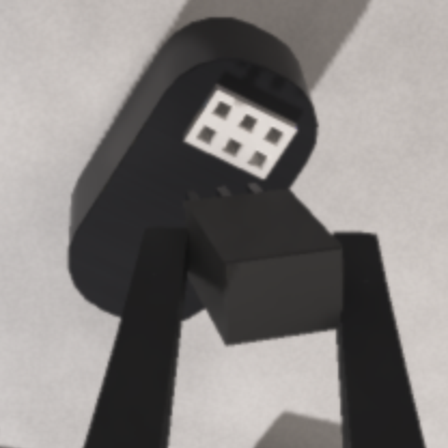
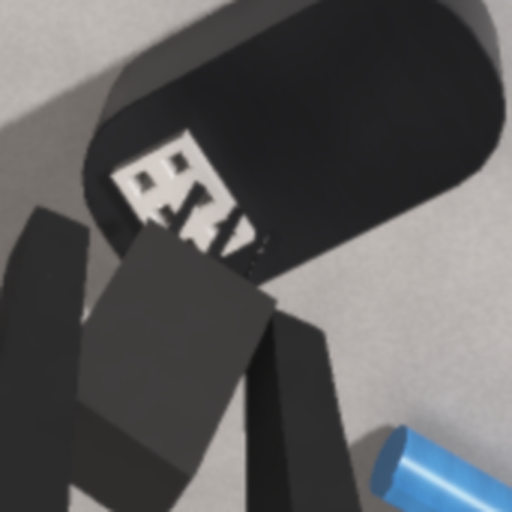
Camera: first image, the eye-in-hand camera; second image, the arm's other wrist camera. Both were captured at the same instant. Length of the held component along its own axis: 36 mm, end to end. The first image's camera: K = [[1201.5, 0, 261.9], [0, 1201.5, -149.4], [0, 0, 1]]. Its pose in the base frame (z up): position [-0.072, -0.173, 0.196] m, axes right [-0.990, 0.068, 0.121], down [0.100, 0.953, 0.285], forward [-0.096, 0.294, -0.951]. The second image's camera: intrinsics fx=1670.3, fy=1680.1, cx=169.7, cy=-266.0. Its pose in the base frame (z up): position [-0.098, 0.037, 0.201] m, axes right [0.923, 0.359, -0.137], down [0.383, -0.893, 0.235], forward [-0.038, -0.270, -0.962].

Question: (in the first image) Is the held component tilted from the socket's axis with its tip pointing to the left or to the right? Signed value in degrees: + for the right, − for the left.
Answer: -11
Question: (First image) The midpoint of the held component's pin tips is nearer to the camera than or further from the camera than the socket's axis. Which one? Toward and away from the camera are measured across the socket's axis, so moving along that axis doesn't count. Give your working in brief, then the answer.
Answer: The first image: tip at (221, 207), socket at (241, 135)
The second image: tip at (227, 226), socket at (182, 207)
Let g be the gap along the axis, d the offset away from the first image's camera, and s the offset to the right in the first image
s ≈ -5.2 mm
In the first image it looks 10.3 mm out along the axis: 0.51 g + 0.86 d + 0.02 s = 10.3
In the second image it looks 0.7 mm out along the axis: 0.5 g - 0.86 d - 0.06 s = 0.7
Solving: g = 10.7 mm, d = 5.8 mm
Final answer: further
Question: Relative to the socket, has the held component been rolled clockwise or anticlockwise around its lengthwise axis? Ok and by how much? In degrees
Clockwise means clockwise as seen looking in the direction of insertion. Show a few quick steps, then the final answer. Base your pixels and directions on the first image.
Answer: Across its tip, its midline runs from (185, 211) to (256, 203)
Matched to the socket, that would run from (189, 192) to (252, 222)
So it's rolled about 31° anticlockwise
Final answer: anticlockwise, 31 degrees
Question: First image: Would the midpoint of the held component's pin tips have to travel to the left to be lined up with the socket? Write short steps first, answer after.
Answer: Tip at (221, 207), socket at (241, 135)
Gap along the axis ≈ 10.7 mm
Pushed straight in, it lands at (215, 171)
Its miss has a component of 31.4 px to the left
Scale that way ≈ 5.99 px/mm
Offset = 31.4 / 5.99 = 5.2 mm
Final answer: no
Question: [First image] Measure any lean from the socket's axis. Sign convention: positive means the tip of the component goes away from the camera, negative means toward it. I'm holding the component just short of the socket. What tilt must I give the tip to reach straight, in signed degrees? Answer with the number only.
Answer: -13
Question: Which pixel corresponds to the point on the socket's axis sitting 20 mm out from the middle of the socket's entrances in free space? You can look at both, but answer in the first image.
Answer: (254, 202)
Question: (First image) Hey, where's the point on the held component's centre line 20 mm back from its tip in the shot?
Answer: (253, 252)
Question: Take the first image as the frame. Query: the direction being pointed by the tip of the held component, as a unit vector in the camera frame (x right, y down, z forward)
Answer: [-0.27, -0.04, 0.96]
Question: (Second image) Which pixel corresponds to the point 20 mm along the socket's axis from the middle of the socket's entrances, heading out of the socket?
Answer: (158, 300)
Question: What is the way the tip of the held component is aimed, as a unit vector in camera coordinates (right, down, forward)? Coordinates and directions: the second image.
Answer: [0.37, -0.37, 0.85]
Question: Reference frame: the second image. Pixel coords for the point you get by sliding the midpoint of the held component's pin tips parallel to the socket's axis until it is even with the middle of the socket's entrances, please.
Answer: (237, 180)
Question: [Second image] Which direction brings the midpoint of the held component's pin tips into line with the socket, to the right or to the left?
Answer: left
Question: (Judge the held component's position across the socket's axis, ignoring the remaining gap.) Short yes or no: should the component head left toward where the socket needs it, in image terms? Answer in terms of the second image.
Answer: Yes
